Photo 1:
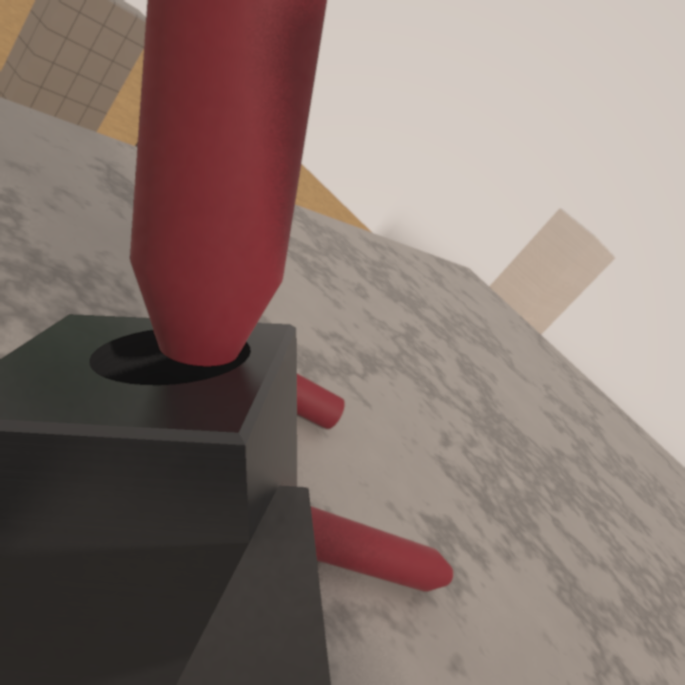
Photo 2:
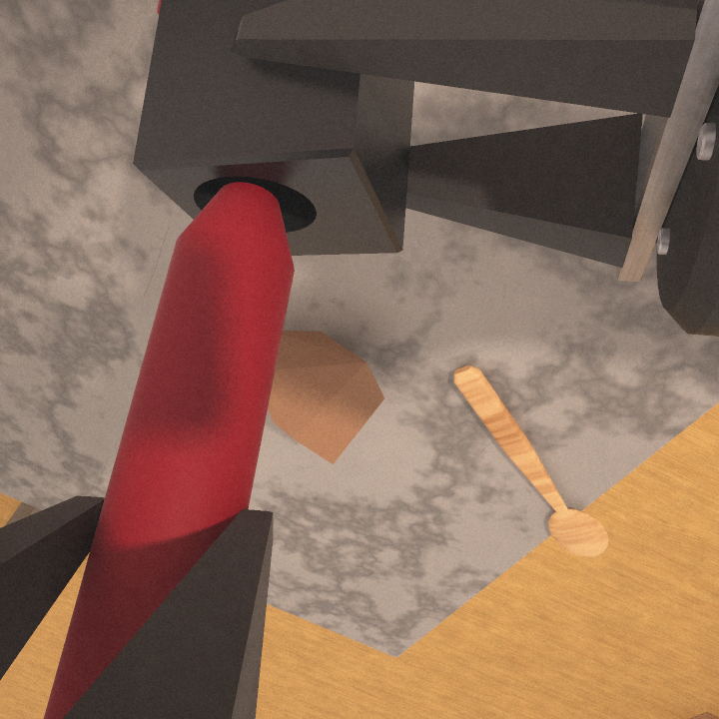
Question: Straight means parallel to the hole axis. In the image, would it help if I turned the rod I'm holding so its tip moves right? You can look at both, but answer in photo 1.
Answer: Yes
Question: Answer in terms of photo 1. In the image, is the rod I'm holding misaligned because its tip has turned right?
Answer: No
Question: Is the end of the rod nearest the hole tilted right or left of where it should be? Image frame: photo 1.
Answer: left
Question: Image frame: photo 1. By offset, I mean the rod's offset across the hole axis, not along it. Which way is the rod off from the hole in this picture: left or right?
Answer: right
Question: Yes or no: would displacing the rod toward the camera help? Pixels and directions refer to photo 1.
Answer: No
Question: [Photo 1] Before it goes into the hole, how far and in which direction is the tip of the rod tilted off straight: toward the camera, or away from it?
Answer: 2° away from the camera
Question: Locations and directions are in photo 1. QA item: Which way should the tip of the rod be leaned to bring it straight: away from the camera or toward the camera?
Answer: The tip should be leaned 2° toward the camera.
